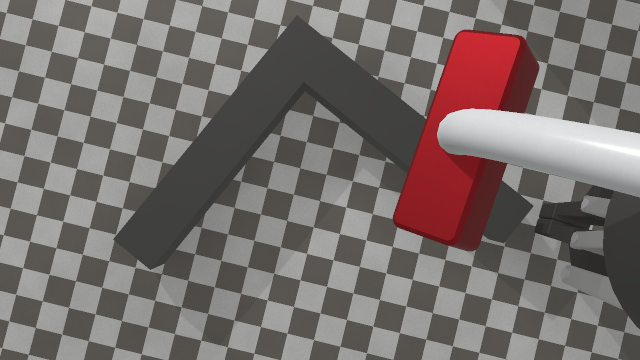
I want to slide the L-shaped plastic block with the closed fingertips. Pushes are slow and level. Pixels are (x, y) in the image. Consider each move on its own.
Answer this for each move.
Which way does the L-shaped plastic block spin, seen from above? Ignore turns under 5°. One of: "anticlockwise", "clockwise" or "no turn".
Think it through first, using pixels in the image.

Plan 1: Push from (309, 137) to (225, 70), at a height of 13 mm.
Center of mass: (315, 144)
Looking along the push, its line passes 1 mm right of the center of mass.
That leaves almost no lever to turn it.
Answer: no turn

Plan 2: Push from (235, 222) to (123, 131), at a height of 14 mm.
Center of mass: (315, 144)
Looking along the push, its line passes 54 mm left of the center of mass.
Pushing on the left turns it clockwise.
Answer: clockwise

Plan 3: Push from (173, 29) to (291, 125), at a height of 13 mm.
Center of mass: (315, 144)
The line of the push goes through the center of mass.
That leaves almost no lever to turn it.
Answer: no turn

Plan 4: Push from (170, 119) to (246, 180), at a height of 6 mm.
Center of mass: (315, 144)
Looking along the push, its line passes 35 mm right of the center of mass.
Pushing on the right turns it counterclockwise.
Answer: anticlockwise

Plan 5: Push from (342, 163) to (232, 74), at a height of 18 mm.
Center of mass: (315, 144)
Looking along the push, its line passes 1 mm right of the center of mass.
That leaves almost no lever to turn it.
Answer: no turn

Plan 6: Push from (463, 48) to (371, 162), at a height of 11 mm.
Center of mass: (315, 144)
Looking along the push, its line passes 27 mm left of the center of mass.
Pushing on the left turns it clockwise.
Answer: clockwise
